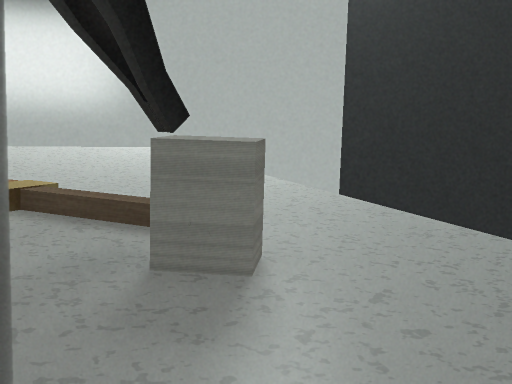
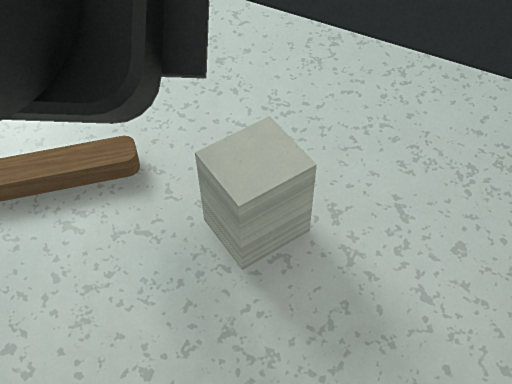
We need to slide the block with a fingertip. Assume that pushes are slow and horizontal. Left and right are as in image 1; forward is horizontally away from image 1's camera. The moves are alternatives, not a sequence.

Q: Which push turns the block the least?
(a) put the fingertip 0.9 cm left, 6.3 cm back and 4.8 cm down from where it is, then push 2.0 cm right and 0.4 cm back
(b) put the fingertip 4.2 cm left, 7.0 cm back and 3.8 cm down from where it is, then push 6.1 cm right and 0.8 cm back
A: (b)
